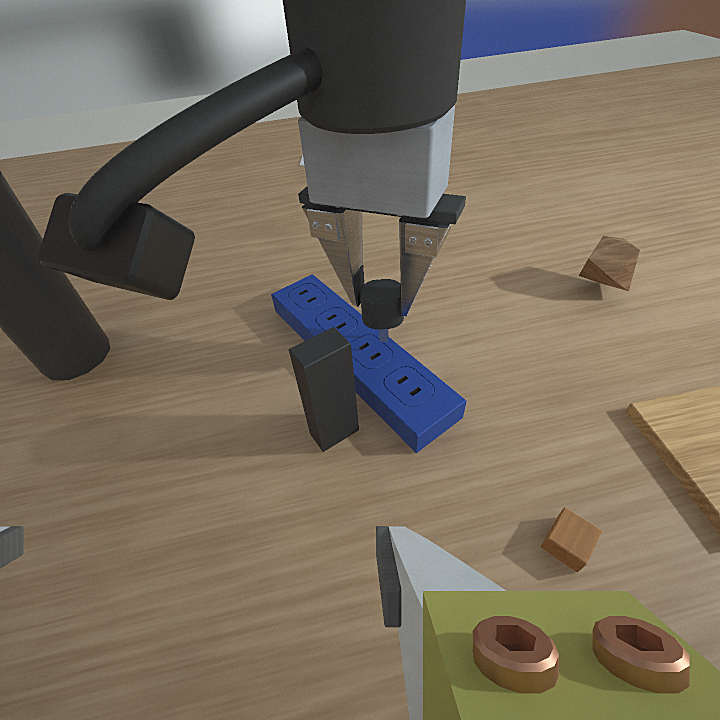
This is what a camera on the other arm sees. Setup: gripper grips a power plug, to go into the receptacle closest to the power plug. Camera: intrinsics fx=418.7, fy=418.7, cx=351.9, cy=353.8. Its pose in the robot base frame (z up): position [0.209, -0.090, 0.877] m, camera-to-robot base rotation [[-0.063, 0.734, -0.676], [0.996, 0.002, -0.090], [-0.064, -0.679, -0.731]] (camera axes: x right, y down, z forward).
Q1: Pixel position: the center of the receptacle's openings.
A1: (369,351)
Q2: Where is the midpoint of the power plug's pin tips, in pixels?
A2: (383,335)
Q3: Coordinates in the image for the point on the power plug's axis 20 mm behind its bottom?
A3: (382,313)
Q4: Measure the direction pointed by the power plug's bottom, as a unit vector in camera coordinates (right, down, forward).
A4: [0.07, 0.69, 0.72]
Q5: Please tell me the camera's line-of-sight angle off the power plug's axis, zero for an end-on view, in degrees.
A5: 46 degrees
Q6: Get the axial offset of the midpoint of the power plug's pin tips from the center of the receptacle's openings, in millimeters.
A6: 9.2 mm
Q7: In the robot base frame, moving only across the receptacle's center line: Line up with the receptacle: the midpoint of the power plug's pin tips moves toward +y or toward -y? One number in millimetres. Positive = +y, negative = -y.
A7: -9.7
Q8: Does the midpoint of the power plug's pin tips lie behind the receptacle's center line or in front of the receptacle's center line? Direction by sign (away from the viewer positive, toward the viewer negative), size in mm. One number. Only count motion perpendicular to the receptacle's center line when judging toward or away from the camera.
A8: 6.3
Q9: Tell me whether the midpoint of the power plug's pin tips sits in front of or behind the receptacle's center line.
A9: behind
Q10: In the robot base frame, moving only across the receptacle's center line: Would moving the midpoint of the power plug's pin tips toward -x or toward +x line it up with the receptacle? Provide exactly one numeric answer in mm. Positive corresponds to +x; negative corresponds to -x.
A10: 6.7
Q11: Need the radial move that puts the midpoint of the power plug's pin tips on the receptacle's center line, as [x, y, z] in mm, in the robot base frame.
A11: [6.7, -9.7, 0.0]
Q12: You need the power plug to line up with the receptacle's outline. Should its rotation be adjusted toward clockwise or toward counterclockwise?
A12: It should be adjusted toward counterclockwise.
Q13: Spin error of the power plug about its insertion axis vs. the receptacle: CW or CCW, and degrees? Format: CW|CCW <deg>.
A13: CW 37
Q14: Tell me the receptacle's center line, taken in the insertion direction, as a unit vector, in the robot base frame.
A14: [0.00, 0.00, -1.00]
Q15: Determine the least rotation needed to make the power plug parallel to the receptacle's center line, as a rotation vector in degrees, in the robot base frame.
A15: [-1, 1, 0]
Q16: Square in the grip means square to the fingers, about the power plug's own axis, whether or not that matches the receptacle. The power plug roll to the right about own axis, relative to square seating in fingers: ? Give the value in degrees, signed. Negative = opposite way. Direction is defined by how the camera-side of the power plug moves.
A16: 24
